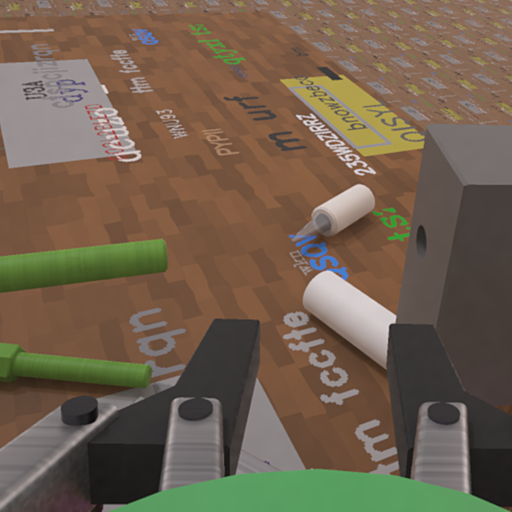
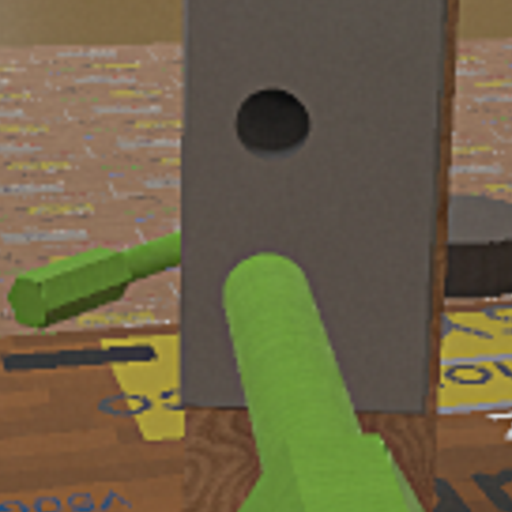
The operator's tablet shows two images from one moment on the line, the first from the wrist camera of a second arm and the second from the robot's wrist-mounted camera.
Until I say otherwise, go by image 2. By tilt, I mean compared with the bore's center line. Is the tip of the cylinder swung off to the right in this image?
No.

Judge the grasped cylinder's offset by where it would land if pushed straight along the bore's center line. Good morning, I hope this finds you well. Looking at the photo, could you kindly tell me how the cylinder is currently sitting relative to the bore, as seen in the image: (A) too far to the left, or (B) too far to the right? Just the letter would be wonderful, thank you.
B

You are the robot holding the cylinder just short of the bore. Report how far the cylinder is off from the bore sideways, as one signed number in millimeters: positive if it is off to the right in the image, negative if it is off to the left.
+3.7 mm
